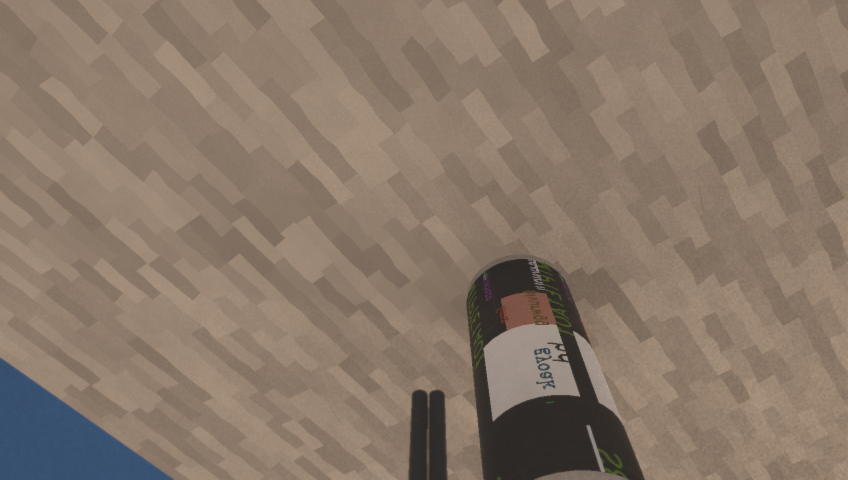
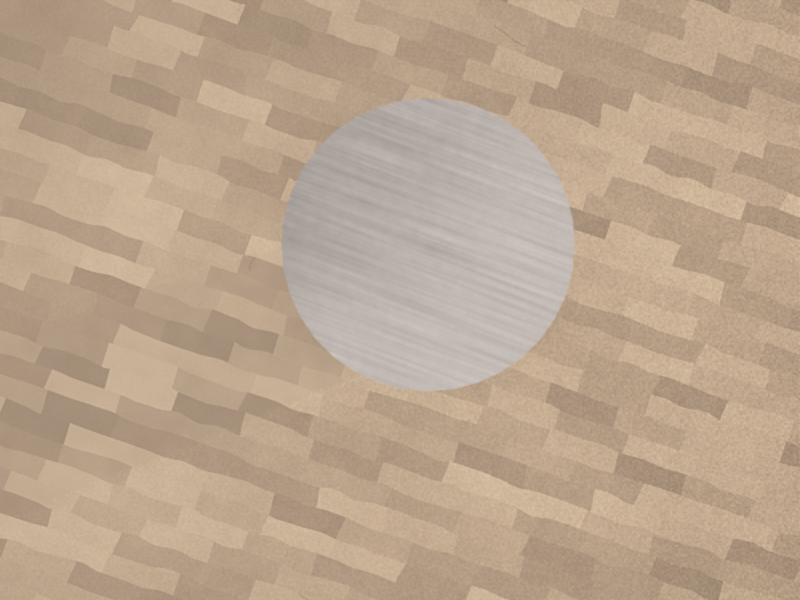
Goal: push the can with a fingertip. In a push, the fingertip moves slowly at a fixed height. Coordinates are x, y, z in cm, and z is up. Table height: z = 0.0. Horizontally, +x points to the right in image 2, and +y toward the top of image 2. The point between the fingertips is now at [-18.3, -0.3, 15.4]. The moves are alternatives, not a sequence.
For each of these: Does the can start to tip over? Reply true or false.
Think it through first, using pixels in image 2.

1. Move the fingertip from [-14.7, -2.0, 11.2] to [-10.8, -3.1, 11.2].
Center of mass: [417, 266]
Path: [222, 168] to [404, 218]
The push is 11.2 cm up, and the edge of the base is 2.6 cm past the center of mass.
Tipping takes table friction over about 0.2, and most tables have more.
Answer: true

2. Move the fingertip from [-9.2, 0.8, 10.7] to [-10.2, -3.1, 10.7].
Center of mass: [417, 266]
Path: [478, 49] to [433, 222]
The push is 10.7 cm up, and the edge of the base is 2.6 cm past the center of mass.
Tipping takes table friction over about 0.2, and most tables have more.
Answer: true
